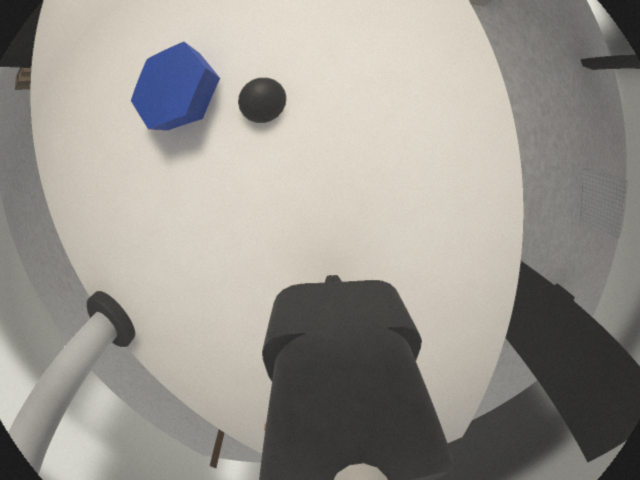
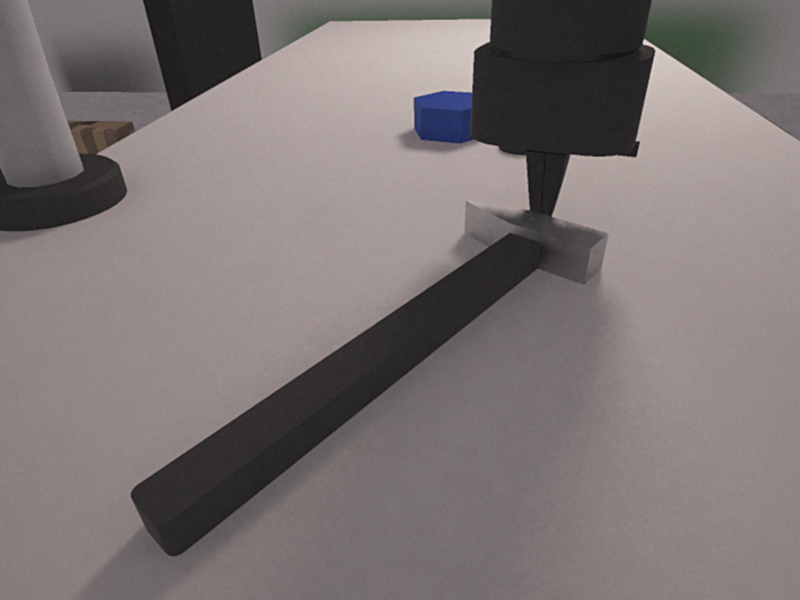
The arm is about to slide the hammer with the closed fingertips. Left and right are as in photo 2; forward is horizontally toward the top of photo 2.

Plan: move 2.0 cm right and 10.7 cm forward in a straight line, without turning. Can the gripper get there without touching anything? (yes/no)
yes
